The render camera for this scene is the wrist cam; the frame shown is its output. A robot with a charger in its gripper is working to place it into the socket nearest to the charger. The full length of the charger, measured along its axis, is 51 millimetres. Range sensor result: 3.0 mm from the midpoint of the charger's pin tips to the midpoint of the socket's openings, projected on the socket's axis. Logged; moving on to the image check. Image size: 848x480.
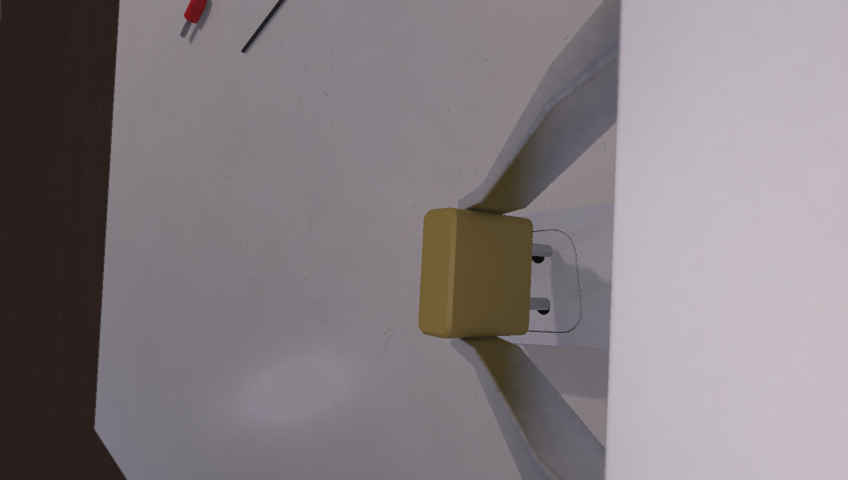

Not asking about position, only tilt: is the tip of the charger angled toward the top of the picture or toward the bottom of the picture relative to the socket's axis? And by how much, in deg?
down, 11°

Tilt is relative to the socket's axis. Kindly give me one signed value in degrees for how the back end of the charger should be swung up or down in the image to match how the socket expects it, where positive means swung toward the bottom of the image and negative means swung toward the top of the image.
+11°

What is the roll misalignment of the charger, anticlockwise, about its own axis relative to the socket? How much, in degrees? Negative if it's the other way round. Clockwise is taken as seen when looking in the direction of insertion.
-4

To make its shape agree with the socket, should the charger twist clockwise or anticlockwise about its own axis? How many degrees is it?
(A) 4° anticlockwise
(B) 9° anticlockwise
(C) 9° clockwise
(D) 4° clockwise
A

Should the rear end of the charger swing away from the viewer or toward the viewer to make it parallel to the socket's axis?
toward

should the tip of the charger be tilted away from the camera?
yes

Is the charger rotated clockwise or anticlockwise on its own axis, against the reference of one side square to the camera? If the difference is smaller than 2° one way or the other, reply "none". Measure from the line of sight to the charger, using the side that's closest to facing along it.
none

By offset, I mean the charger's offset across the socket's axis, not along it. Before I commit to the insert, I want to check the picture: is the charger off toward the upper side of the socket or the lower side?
It's off toward the upper side in the picture.

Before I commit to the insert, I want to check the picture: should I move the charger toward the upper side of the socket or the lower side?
Move it toward the lower side in the picture.

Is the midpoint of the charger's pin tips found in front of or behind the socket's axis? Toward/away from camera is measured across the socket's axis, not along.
in front

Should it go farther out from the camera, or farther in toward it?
Farther out from the camera, 5.1 mm.
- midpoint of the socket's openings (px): (540, 281)
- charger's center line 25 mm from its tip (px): (497, 274)
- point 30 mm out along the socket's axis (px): (495, 292)
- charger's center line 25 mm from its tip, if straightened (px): (510, 286)
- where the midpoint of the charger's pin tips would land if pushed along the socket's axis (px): (551, 276)
